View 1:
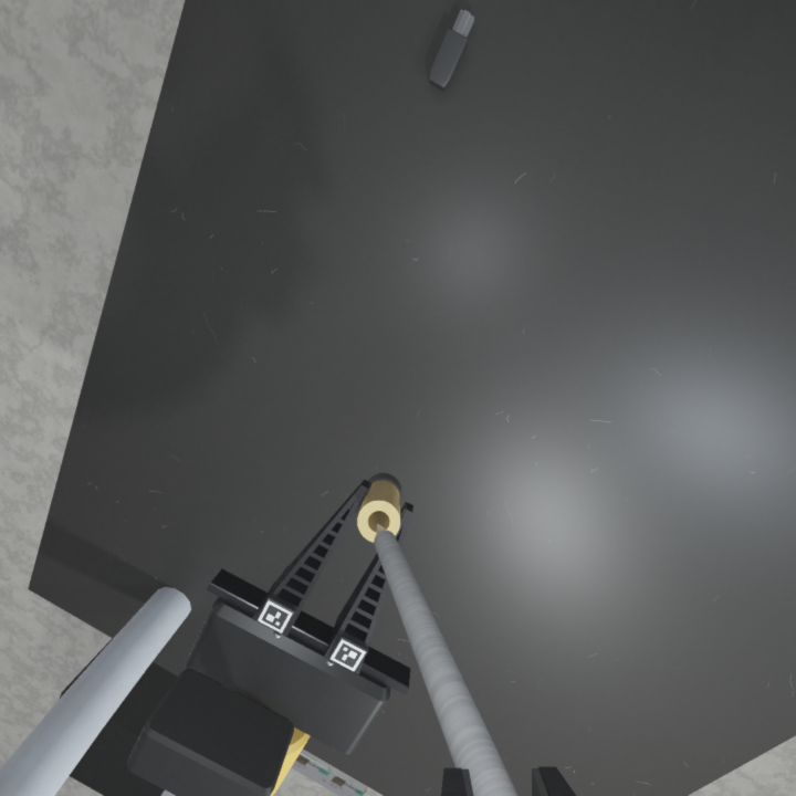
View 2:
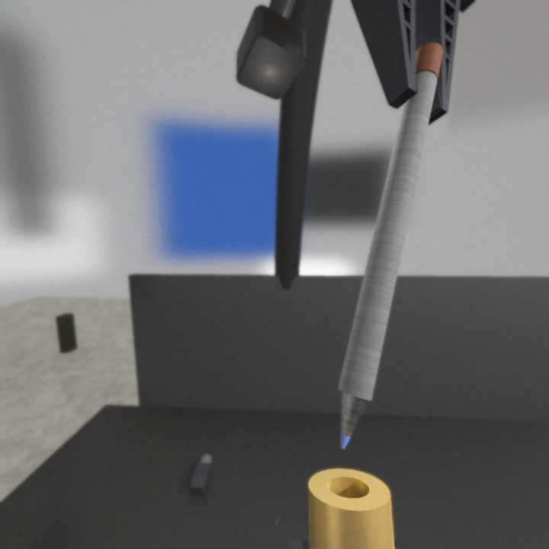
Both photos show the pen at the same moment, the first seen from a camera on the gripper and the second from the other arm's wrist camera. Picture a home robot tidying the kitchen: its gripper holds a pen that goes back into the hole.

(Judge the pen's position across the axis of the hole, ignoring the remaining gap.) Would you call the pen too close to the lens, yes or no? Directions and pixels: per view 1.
Yes
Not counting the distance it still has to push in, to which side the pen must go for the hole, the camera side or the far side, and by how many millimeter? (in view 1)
To the far side, 1.4 mm.
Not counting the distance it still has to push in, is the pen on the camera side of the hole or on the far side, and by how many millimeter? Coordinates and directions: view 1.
On the camera side, 1.4 mm.
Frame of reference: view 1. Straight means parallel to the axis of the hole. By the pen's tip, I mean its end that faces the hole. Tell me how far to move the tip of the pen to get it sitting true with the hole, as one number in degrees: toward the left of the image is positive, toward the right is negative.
-14.8°
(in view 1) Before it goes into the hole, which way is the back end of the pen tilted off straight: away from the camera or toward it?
The back end is tilted 6.4° away from the camera.
